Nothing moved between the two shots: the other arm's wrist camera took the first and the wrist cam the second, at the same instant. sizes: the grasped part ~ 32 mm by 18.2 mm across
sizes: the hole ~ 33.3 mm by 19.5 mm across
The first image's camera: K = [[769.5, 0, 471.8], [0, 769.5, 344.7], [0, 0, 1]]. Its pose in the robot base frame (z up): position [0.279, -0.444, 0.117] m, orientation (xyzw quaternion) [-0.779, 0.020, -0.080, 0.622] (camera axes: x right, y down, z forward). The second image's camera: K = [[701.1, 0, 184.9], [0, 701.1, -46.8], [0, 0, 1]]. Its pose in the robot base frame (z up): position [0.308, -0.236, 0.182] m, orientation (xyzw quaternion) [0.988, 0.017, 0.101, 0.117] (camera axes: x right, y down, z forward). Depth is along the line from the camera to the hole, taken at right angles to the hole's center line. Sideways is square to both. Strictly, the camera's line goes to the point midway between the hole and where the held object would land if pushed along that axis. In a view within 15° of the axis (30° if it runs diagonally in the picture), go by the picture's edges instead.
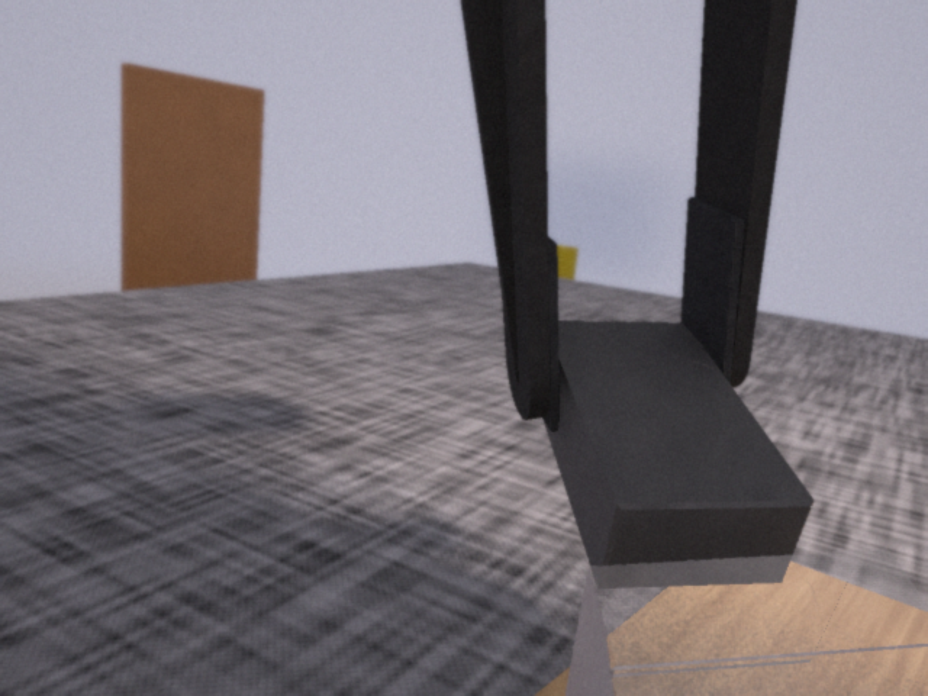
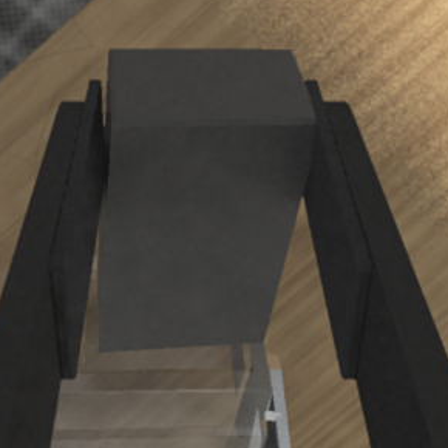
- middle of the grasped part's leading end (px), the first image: (705, 548)
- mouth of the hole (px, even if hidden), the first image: (717, 622)
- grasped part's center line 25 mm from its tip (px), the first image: (655, 450)
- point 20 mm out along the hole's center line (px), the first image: (674, 522)
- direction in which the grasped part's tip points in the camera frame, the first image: [0.11, 0.51, -0.86]
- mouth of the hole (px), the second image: (164, 318)
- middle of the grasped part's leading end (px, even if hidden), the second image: (177, 305)
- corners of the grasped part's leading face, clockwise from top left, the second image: (100, 271), (243, 265), (258, 341), (101, 350)
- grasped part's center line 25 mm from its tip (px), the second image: (189, 223)
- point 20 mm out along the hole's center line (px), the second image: (172, 264)
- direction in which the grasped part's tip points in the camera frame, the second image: [-0.10, 0.86, 0.50]
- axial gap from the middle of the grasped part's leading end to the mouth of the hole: 11.2 mm
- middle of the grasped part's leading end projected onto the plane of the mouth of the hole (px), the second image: (171, 334)
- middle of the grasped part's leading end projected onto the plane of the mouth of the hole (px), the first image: (732, 607)
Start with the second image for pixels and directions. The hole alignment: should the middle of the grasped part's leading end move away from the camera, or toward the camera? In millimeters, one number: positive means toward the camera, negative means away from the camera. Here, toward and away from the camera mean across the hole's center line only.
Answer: -3.0
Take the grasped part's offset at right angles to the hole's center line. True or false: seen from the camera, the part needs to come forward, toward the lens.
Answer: False
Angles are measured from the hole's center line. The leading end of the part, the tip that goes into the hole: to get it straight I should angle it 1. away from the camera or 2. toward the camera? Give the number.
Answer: 1
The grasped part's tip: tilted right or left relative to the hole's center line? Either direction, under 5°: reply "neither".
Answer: neither
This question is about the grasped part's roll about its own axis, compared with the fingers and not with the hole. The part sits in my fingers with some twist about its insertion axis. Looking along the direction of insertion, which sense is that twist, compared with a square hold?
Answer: Counterclockwise
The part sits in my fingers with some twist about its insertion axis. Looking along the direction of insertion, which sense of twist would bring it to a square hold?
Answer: Clockwise
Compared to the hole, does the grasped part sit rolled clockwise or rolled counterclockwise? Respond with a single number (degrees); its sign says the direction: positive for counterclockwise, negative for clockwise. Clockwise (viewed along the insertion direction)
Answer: 3
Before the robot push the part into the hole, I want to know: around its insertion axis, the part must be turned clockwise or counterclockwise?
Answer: Clockwise
